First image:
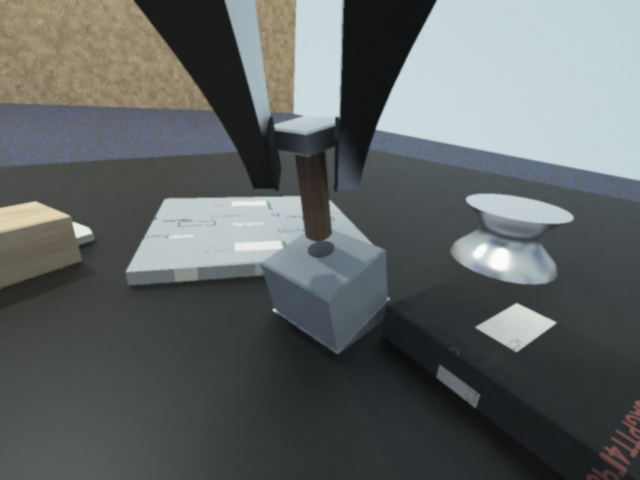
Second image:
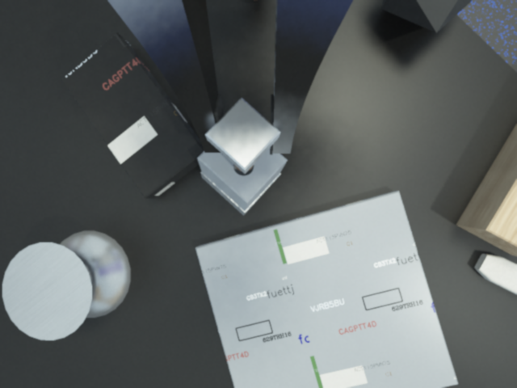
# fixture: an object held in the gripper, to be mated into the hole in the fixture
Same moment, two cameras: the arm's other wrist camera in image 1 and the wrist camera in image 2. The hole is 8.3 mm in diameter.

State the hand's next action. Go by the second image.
Swing the object's rear end 2 degrees right and 5 degrees to the far side, pivoting on its tip. Then guide it straight in.
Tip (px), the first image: (318, 235)
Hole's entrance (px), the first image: (321, 249)
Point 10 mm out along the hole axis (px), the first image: (316, 220)
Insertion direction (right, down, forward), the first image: [0.14, 0.81, 0.57]
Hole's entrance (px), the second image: (243, 165)
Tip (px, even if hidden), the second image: (244, 162)
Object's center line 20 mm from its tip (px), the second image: (243, 145)
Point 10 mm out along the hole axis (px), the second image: (244, 157)
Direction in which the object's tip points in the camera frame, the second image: [-0.04, 0.14, 0.99]
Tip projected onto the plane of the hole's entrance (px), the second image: (243, 166)
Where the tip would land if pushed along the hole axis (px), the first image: (321, 248)
